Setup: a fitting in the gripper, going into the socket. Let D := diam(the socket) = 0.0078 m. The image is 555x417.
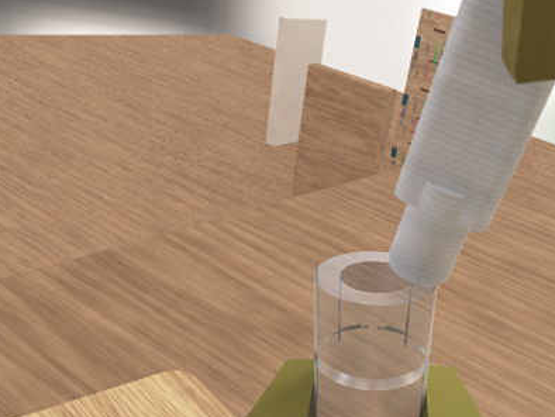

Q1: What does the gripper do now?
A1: Tilt the fitting's back end 14° left and 9° away from the camera, pivoting on its tip. Shift the fitting 4 mm left and 1 mm towards the camera. Then slide it straight in.
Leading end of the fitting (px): (417, 267)
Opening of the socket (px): (376, 276)
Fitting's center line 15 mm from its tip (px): (470, 139)
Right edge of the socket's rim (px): (412, 278)
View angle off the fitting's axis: 58°
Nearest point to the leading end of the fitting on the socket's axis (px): (376, 267)
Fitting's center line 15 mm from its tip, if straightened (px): (431, 124)
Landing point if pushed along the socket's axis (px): (416, 276)
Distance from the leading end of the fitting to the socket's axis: 4 mm
